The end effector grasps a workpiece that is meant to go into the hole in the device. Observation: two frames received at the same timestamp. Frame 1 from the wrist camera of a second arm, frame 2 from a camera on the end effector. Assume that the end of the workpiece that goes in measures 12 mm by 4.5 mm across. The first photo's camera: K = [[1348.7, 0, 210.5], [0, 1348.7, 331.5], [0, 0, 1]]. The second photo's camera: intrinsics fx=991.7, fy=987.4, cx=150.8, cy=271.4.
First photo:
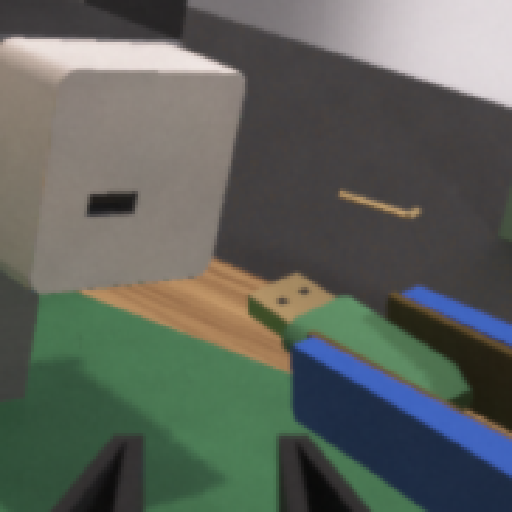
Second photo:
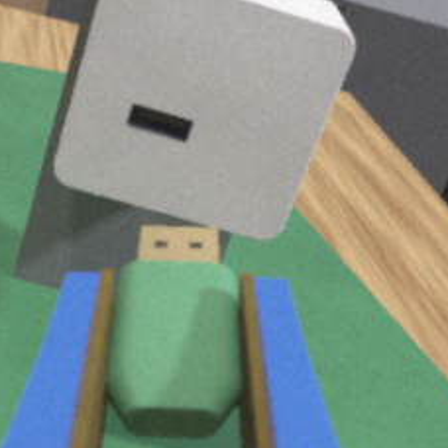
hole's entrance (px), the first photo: [112, 204]
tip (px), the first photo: [271, 292]
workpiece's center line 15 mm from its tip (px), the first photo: [328, 330]
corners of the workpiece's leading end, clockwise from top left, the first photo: [246, 293], [296, 271], [295, 292], [246, 314]
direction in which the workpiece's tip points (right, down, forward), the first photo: [-0.63, -0.46, 0.63]
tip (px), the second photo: [179, 238]
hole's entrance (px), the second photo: [159, 123]
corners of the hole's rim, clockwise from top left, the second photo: [132, 102], [194, 121], [186, 143], [125, 125]
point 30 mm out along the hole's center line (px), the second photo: [156, 184]
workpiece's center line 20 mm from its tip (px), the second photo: [176, 311]
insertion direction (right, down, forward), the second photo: [0.03, -0.47, 0.88]
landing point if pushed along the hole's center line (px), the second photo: [179, 140]
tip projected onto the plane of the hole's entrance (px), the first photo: [128, 213]
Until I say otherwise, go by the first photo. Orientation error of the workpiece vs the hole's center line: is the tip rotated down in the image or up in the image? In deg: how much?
4° up
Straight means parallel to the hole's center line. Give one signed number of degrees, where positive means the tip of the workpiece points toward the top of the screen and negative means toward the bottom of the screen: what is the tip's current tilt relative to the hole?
4
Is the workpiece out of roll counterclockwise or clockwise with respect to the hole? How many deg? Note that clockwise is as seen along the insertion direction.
16° counterclockwise
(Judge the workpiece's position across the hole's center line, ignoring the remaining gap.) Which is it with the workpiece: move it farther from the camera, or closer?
Move it closer to the camera, 5 mm.
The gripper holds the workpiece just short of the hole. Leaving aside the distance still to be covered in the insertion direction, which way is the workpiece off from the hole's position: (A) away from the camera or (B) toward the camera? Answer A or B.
A
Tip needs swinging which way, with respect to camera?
Away from the camera.
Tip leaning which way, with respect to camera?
Toward the camera.
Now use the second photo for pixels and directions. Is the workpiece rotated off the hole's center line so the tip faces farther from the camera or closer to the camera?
closer
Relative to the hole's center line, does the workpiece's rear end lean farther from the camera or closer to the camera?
farther
